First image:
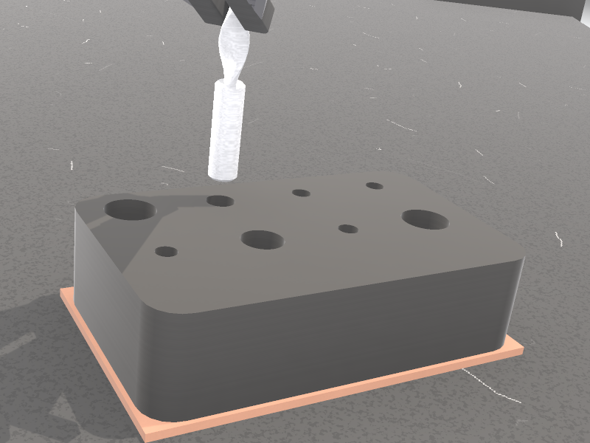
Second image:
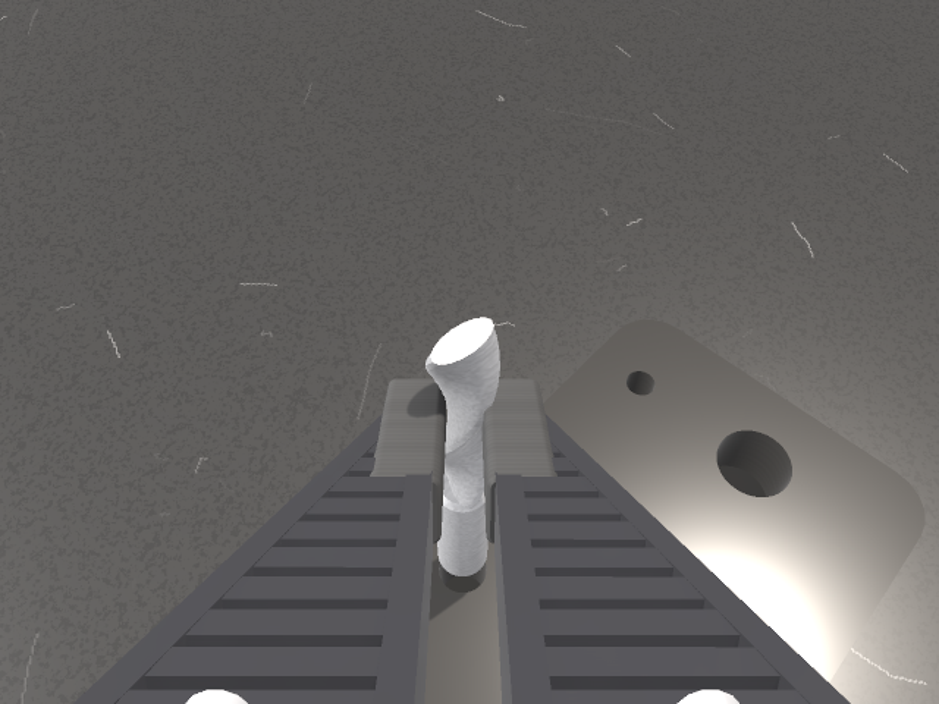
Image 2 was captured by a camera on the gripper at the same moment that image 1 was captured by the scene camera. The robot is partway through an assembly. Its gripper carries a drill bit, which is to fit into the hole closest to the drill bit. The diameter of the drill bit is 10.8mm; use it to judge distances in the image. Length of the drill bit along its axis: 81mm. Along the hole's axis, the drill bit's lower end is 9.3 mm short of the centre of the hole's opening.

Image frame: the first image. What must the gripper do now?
It's lined up and straight, so push it straight in.
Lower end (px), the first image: (222, 177)
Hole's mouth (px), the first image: (220, 200)
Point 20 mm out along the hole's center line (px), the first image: (224, 150)
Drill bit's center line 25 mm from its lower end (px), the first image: (227, 112)
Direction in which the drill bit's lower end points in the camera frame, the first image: [-0.11, 0.91, 0.39]
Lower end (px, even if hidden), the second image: (462, 554)
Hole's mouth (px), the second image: (462, 569)
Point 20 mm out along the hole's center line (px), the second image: (462, 535)
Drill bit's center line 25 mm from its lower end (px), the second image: (462, 507)
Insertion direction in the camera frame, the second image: [-0.01, 0.57, 0.82]
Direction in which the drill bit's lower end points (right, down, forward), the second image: [-0.01, 0.57, 0.82]
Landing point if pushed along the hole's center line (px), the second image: (462, 568)
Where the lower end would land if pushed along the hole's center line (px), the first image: (220, 200)
